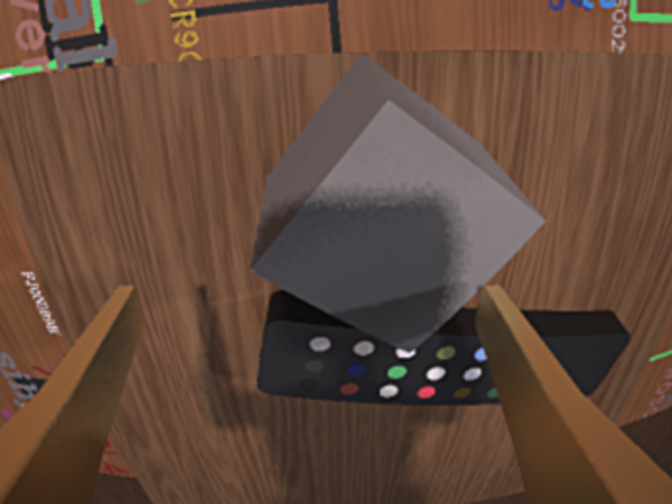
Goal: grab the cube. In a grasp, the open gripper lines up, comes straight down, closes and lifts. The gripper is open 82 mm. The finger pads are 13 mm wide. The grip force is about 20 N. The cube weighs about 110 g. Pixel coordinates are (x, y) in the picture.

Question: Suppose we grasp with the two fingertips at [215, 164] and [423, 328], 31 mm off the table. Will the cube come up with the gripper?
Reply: Yes
